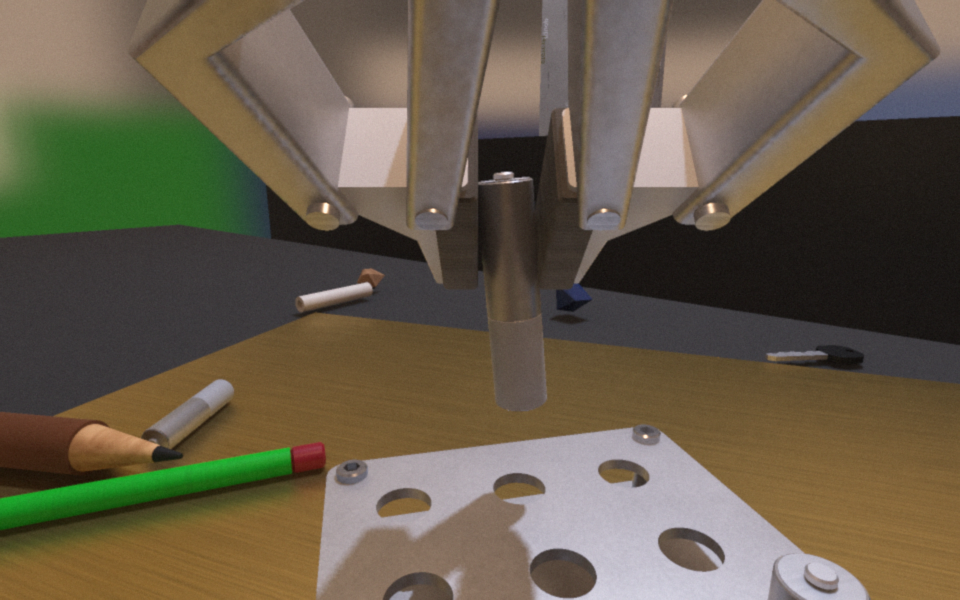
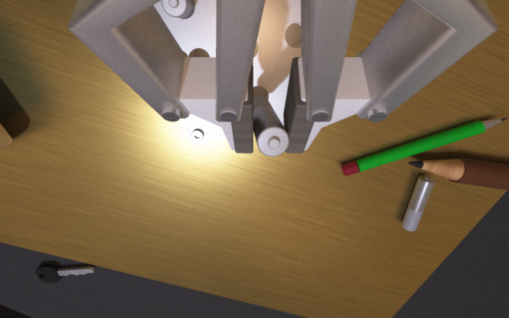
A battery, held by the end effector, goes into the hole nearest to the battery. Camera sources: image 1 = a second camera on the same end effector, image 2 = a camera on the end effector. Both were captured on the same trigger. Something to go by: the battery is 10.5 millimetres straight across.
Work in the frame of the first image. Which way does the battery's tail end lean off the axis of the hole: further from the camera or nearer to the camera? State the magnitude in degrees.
Nearer, 1°
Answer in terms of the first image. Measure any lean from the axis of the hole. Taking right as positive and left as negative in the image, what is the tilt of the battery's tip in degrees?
5°
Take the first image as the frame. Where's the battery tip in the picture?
(521, 400)
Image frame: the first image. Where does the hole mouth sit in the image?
(519, 487)
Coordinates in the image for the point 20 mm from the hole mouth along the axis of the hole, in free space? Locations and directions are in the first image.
(521, 401)
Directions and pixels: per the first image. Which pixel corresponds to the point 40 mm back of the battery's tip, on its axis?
(505, 202)
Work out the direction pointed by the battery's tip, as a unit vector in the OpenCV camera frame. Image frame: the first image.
[0.09, 0.96, 0.25]
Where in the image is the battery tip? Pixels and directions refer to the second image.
(258, 106)
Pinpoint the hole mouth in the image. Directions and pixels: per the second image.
(258, 96)
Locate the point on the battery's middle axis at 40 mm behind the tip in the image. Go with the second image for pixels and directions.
(271, 137)
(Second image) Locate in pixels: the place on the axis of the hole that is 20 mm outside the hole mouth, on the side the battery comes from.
(258, 106)
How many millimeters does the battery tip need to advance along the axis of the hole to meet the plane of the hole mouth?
20 mm
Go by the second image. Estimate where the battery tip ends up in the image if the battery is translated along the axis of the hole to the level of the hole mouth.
(258, 96)
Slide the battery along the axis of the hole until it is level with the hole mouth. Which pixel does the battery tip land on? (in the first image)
(519, 487)
